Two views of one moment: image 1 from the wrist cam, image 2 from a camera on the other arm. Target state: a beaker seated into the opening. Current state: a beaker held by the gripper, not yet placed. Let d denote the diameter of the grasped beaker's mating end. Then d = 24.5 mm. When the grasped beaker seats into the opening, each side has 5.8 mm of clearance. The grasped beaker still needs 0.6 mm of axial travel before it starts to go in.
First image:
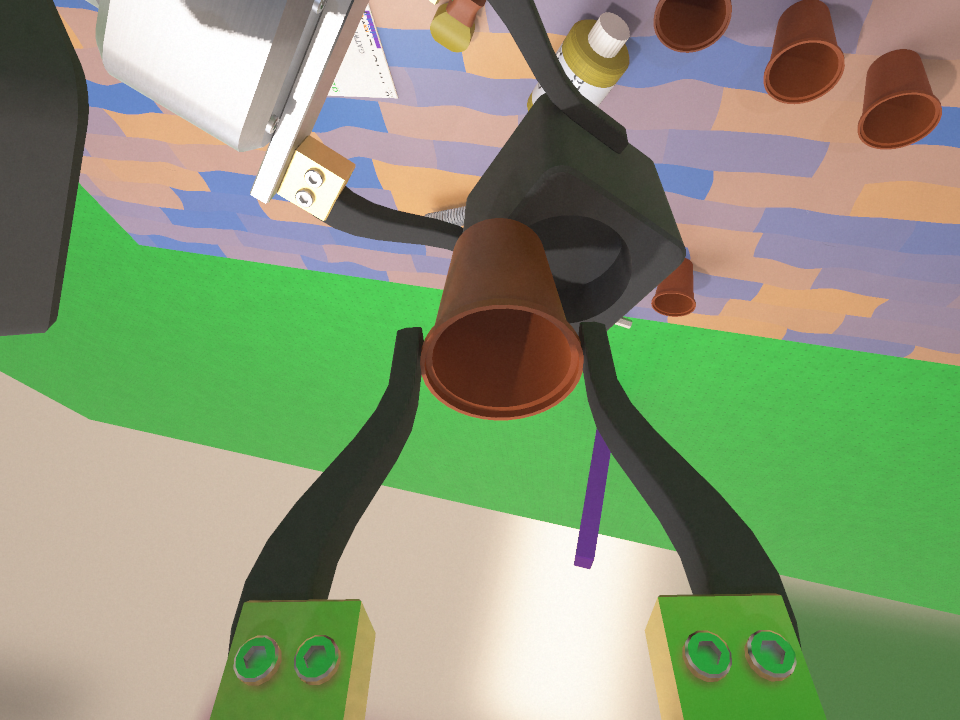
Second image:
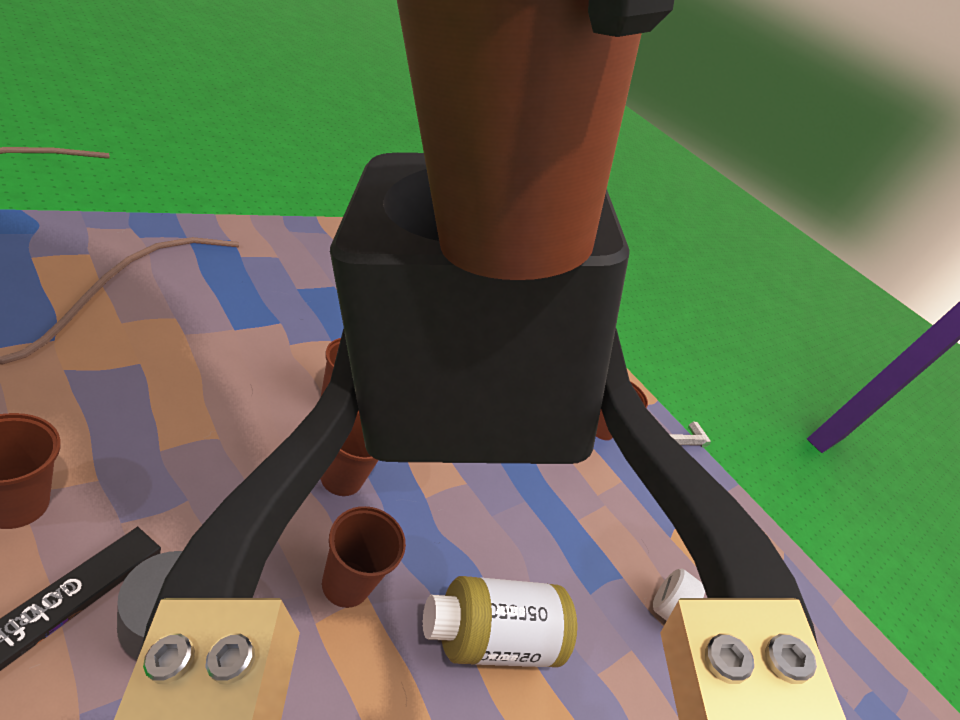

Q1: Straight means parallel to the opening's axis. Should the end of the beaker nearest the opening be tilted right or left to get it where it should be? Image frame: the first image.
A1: right
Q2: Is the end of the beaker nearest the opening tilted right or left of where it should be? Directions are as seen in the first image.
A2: left
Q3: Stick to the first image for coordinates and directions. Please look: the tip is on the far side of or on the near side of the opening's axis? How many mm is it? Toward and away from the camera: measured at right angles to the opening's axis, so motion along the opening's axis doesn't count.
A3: 6.5 mm to the near side
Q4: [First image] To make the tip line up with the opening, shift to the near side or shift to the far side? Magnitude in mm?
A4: 6.5 mm to the far side
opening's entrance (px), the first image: [564, 273]
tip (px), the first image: [498, 258]
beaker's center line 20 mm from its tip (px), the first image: [499, 306]
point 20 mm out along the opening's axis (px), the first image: [569, 321]
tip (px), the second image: [516, 241]
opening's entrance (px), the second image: [481, 198]
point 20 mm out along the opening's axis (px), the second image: [481, 82]
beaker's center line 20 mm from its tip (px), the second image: [519, 110]
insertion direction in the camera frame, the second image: [0.00, 0.77, 0.64]
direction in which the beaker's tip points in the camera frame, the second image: [0.02, 0.79, 0.61]
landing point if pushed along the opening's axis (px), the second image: [516, 244]
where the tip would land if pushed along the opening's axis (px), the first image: [498, 257]
